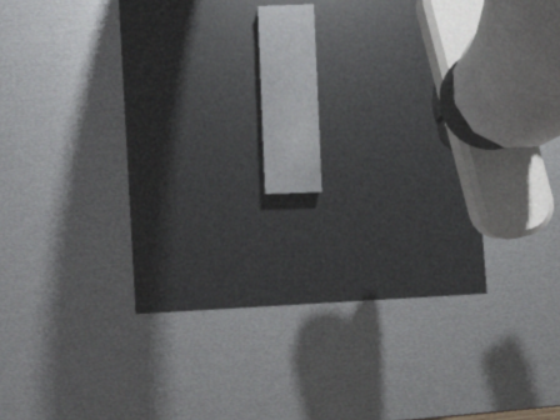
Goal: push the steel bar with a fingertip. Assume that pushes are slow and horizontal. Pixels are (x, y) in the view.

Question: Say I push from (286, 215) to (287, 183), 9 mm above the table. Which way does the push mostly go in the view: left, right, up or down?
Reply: up

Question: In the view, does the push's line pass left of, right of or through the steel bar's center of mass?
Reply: Through it

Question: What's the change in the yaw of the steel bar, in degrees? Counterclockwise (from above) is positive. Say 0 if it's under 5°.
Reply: 0
